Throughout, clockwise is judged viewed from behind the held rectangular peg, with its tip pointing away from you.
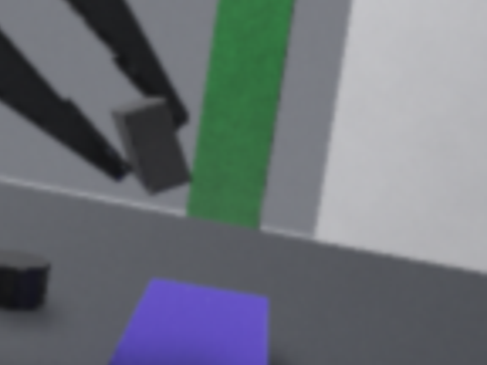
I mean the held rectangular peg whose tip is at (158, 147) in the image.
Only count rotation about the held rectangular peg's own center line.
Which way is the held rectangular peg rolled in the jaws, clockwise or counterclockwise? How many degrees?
counterclockwise, 22°
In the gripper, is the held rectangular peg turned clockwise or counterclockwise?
counterclockwise
